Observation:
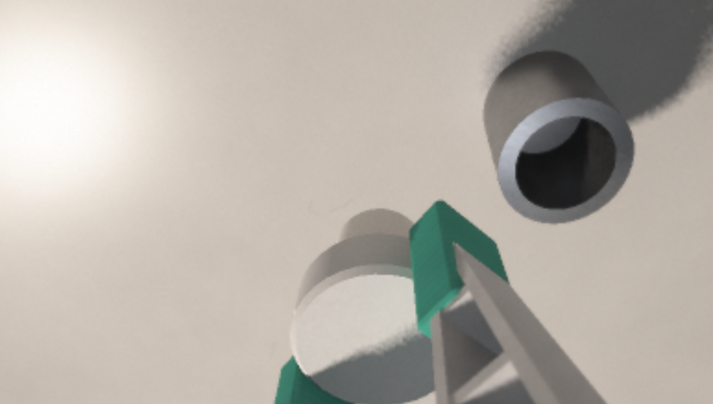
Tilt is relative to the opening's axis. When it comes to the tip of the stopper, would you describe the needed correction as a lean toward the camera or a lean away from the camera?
Toward
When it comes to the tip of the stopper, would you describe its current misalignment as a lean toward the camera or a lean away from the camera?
Away
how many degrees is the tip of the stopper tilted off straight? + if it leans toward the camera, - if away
-3°
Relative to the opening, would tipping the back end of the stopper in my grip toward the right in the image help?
No
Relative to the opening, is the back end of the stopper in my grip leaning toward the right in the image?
Yes
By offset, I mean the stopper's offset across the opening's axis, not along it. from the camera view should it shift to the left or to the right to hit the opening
to the right
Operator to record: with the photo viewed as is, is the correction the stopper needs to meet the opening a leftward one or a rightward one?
Rightward
